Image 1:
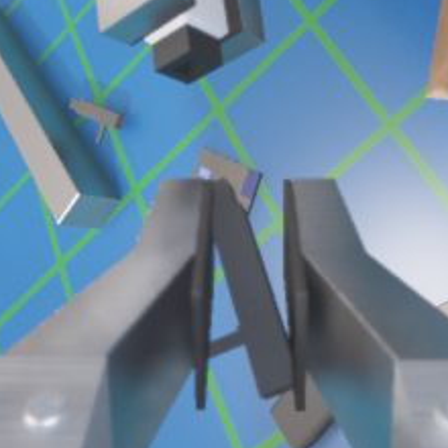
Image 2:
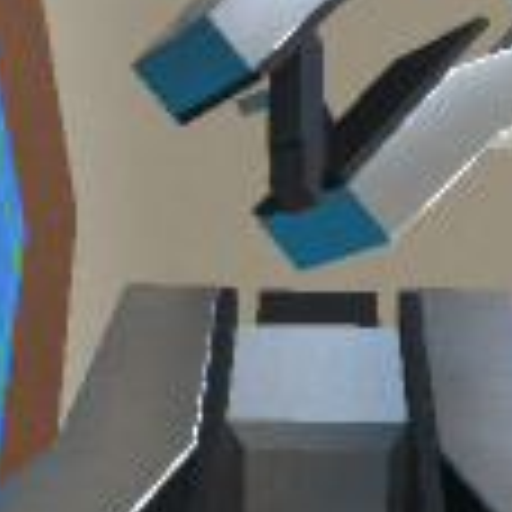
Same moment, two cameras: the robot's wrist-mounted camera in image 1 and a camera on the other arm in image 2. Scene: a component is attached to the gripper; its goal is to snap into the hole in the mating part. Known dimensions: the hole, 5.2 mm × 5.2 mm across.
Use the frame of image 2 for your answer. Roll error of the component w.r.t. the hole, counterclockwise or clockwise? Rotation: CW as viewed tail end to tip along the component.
Clockwise

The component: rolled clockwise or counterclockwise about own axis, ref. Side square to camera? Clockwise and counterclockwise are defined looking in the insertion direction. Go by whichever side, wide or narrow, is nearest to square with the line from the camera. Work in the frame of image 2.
Clockwise

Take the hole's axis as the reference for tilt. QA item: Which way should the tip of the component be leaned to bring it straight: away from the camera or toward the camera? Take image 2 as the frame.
The tip should be leaned 11° toward the camera.

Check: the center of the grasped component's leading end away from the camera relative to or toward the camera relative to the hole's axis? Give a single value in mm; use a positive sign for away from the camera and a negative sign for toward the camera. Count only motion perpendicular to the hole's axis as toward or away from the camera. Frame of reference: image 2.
-2.0

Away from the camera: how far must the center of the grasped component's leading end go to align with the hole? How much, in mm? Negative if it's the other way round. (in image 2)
2.0

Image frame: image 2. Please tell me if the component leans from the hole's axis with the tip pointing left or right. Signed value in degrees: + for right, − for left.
1
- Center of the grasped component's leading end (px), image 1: (218, 184)
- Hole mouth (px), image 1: (188, 68)
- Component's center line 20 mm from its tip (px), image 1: (249, 284)
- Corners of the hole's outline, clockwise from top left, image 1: (172, 69), (189, 60), (205, 67), (188, 76)
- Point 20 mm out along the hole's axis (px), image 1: (198, 154)
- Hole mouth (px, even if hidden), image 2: (317, 343)
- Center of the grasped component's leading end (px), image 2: (296, 198)
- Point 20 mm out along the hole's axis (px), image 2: (317, 242)
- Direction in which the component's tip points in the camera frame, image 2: [-0.02, 0.43, -0.90]
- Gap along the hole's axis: 26.3 mm
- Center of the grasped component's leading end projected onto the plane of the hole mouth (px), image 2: (290, 323)
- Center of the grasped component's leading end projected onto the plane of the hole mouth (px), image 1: (203, 67)
